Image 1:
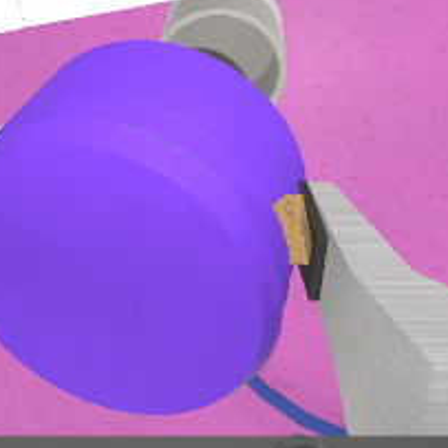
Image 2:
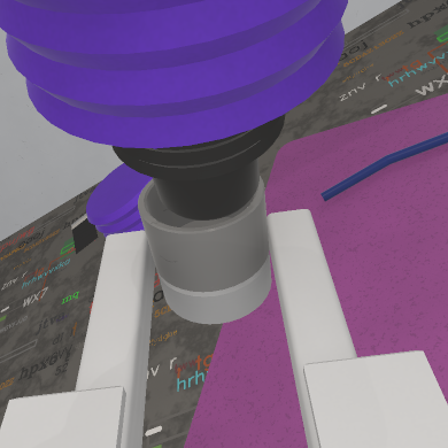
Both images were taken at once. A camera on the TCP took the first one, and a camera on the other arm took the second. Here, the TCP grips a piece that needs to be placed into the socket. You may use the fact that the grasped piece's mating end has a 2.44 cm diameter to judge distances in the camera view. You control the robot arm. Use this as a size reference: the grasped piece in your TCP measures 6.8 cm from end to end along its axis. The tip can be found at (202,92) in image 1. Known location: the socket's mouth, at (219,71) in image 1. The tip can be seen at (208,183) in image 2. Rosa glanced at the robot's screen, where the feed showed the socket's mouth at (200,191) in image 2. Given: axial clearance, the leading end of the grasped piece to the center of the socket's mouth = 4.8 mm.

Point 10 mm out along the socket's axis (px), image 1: (217,89)
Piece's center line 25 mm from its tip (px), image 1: (173,146)
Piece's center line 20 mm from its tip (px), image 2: (195,112)
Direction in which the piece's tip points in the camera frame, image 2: [0.11, 0.58, 0.81]
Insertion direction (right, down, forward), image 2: [0.12, 0.72, 0.68]
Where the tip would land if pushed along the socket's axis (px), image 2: (211,200)
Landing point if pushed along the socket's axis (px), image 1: (204,83)

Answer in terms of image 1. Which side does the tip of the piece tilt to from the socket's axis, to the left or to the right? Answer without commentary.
Right

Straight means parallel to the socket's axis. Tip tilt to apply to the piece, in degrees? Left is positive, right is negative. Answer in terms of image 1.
+10°

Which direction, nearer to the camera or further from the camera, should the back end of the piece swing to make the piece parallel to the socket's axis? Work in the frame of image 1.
Nearer

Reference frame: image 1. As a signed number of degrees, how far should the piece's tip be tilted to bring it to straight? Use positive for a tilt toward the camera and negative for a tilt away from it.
-3°

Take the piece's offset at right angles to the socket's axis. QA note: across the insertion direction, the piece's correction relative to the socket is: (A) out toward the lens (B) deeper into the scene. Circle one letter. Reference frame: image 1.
A
